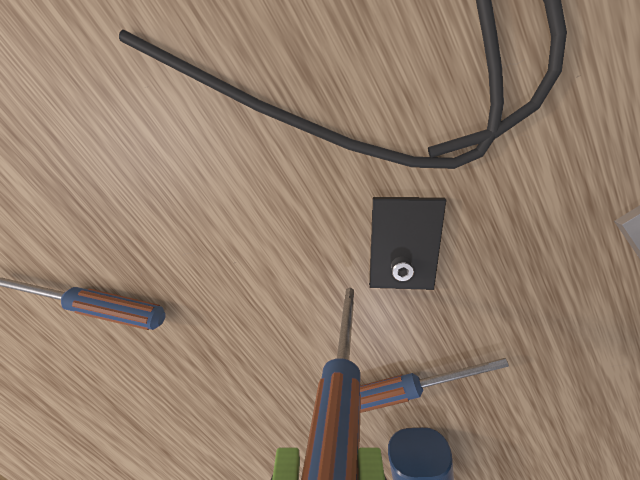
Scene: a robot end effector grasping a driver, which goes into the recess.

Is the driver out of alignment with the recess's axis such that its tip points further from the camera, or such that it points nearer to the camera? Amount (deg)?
0°

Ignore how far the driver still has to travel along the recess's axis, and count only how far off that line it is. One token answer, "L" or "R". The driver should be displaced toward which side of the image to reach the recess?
R

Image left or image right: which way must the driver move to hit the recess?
Image right

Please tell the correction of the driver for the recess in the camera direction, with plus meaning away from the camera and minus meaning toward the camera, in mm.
-8.4 mm

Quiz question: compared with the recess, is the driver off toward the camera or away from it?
Away from it

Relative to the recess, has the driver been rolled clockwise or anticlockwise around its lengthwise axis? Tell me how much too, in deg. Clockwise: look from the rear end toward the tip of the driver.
Can't tell exactly from this view: probably between 9° clockwise and 19° anticlockwise. I'd look again from closer, or from another side.
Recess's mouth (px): (403, 272)
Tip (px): (350, 291)
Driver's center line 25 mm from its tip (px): (346, 321)
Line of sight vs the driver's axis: 34°
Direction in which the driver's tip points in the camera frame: [0.12, -0.40, 0.91]

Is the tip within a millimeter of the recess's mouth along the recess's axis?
Yes
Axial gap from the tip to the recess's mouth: 0.2 mm
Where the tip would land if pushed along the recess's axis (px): (350, 290)
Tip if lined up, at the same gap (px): (403, 272)
